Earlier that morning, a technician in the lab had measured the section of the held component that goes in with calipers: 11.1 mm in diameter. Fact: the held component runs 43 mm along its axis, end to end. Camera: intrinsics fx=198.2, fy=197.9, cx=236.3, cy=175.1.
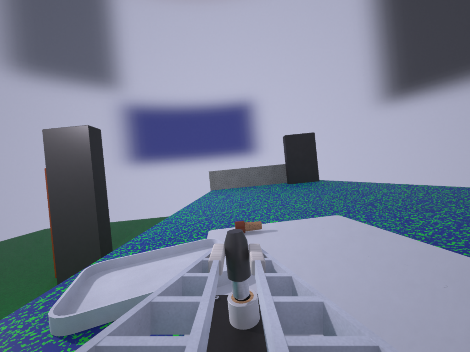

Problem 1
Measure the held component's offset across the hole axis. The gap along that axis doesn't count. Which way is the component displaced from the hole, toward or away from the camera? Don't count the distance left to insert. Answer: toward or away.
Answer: toward
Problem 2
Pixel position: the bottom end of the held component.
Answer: (241, 296)
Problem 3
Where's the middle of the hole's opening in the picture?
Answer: (242, 296)
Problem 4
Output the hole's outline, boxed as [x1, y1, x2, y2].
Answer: [234, 291, 250, 301]
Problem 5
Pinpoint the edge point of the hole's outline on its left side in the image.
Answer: (234, 297)
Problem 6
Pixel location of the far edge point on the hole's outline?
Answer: (241, 291)
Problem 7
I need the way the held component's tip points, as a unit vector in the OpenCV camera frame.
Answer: [0.10, 0.99, 0.00]
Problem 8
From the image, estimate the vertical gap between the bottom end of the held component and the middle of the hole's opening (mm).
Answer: 4 mm
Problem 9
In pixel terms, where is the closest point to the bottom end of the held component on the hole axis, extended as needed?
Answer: (241, 289)
